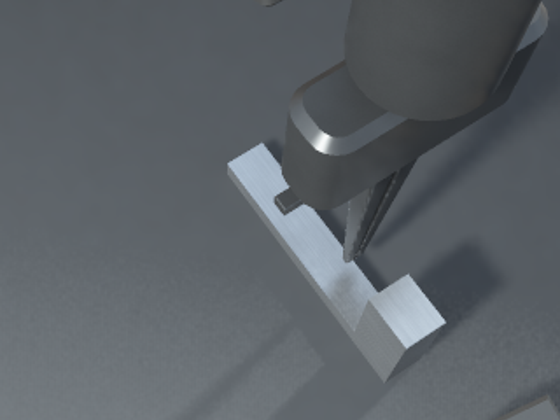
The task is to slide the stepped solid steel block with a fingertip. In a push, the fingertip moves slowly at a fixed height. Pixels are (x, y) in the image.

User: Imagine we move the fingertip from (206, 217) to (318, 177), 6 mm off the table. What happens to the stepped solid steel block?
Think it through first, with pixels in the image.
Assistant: In the image, it goes mostly right.
The center of mass is at (355, 289). Projected to the push's height, it's at (351, 298).
The push's line passes above the center of mass.
Pushing right, above the center of mass, turns it clockwise.
Answer: It slides, and turns clockwise by about 25° (seen from above).
